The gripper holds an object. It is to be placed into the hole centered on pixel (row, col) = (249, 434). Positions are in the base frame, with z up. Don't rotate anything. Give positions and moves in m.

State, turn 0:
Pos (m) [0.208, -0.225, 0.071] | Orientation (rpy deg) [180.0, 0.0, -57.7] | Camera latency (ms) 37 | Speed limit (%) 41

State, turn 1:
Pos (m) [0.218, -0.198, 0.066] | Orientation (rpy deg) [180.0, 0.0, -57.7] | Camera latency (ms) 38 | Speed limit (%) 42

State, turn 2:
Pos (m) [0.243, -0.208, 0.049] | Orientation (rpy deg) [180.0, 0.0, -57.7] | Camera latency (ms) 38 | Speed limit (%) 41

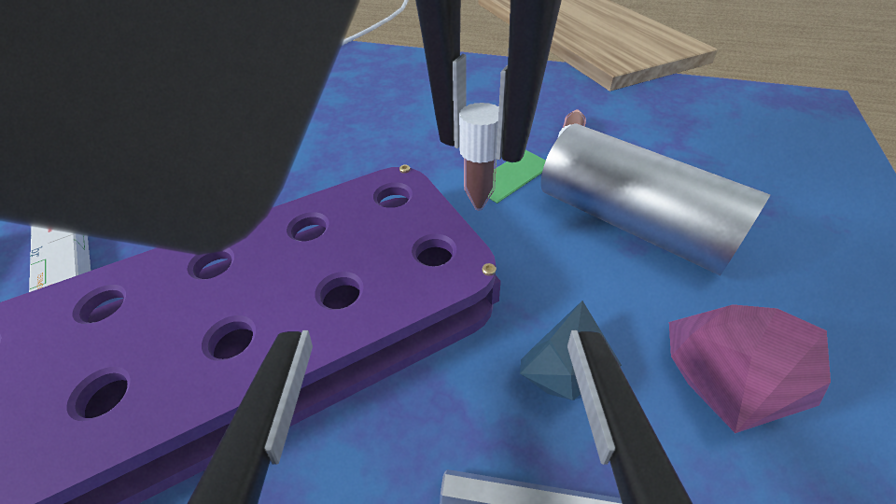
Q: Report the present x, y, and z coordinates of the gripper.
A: [0.243, -0.208, 0.049]

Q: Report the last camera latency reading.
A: 38 ms

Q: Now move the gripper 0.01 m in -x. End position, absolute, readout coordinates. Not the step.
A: [0.233, -0.208, 0.049]

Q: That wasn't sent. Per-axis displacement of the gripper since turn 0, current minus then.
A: [0.035, 0.017, -0.022]

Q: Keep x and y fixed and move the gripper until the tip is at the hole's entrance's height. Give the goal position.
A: [0.243, -0.208, 0.046]
